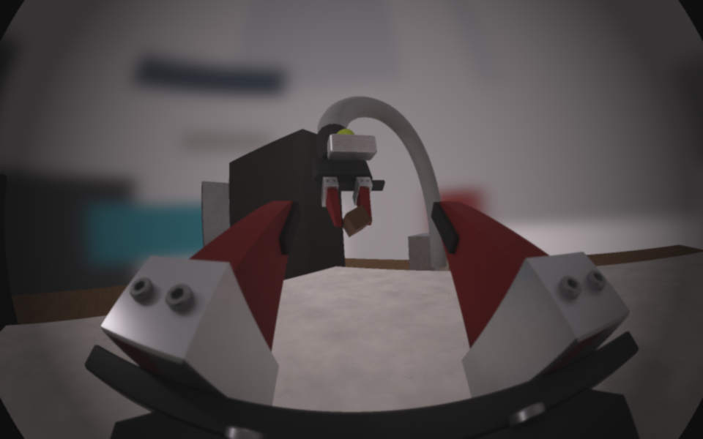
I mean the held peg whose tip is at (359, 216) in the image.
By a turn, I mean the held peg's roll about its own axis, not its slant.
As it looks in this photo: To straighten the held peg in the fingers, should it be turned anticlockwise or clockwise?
Clockwise
